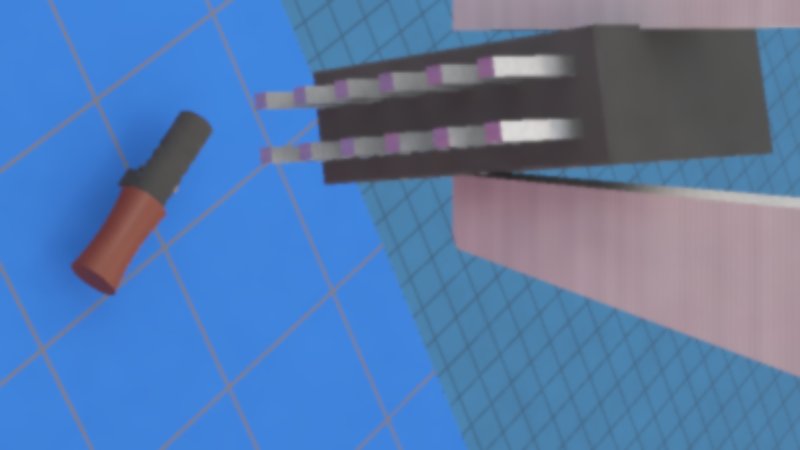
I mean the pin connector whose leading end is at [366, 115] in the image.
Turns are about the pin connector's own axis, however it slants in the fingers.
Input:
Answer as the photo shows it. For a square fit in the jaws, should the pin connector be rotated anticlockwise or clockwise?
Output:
clockwise

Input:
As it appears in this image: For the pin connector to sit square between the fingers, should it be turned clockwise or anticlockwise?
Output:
clockwise
